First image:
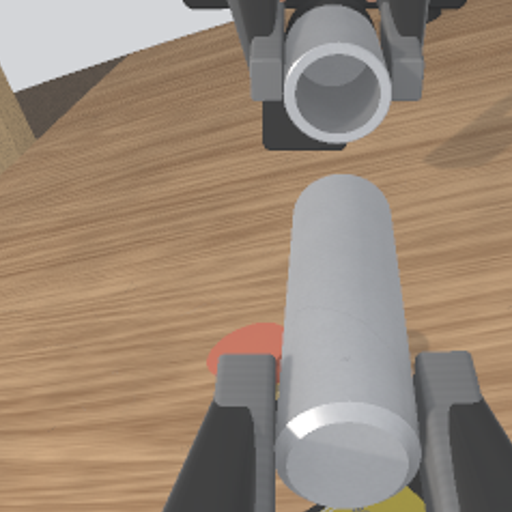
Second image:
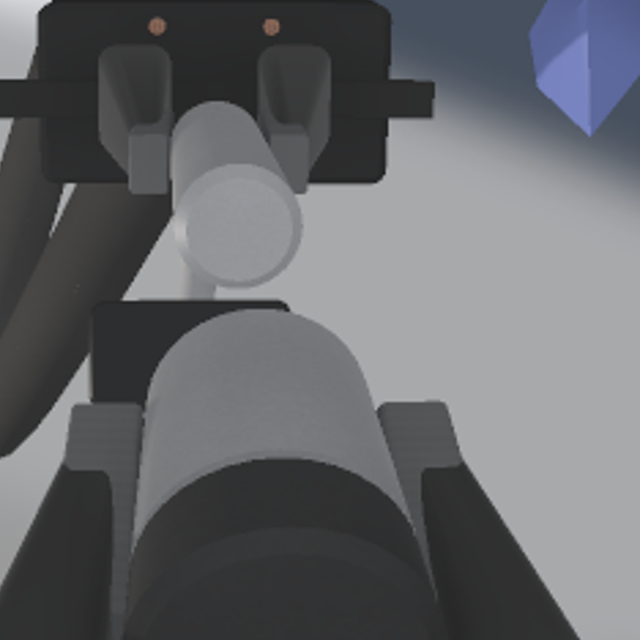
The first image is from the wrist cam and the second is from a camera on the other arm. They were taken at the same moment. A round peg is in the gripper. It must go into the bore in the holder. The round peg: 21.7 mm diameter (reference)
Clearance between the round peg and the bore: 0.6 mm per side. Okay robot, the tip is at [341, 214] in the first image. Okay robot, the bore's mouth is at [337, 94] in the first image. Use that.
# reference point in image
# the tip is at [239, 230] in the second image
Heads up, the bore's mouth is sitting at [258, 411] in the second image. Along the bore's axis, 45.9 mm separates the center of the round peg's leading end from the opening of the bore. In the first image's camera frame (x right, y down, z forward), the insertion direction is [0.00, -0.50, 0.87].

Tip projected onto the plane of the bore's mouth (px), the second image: [251, 335]
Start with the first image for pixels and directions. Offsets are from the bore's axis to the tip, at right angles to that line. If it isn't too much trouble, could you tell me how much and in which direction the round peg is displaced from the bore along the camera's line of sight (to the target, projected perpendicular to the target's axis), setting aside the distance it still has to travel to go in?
10 mm away from the camera
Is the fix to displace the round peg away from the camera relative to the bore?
No
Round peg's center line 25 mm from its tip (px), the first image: [343, 272]
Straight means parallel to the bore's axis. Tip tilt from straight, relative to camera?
2° away from the camera.
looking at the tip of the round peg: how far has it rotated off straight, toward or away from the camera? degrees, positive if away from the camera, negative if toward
+2°
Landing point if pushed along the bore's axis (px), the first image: [333, 131]
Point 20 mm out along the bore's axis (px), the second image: [251, 351]
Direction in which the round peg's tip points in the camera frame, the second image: [0.03, 0.27, -0.96]
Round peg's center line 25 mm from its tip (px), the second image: [230, 196]
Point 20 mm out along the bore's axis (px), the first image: [341, 124]
